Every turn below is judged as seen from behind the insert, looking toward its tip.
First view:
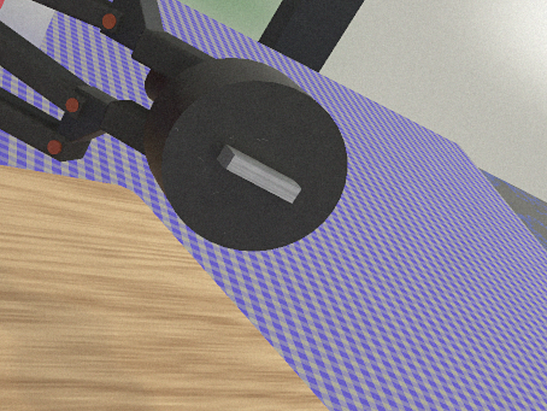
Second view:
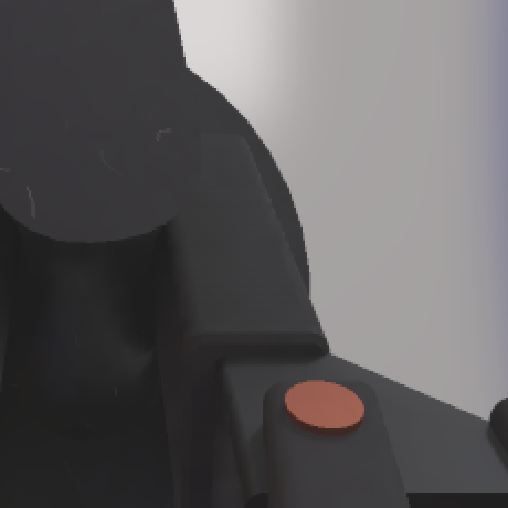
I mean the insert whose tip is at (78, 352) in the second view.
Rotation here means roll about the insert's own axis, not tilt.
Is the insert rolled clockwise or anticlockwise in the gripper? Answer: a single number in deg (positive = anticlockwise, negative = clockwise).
6
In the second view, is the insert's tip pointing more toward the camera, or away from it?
away
